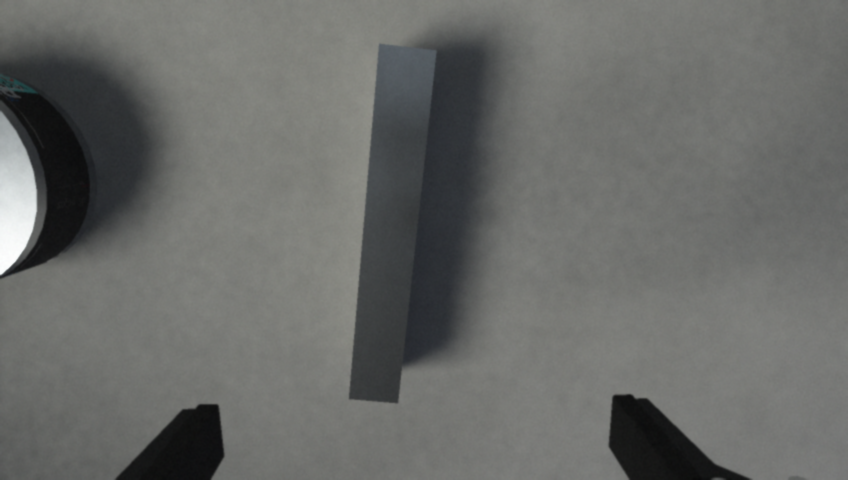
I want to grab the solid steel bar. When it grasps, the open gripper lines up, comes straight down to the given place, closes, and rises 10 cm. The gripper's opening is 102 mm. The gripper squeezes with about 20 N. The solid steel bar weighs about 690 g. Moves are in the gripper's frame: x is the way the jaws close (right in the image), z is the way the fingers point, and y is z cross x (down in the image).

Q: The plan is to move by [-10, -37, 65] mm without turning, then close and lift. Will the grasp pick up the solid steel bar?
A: No.

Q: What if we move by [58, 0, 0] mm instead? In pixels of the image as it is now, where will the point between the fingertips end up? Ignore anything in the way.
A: [634, 420]

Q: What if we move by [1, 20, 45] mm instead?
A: [421, 401]
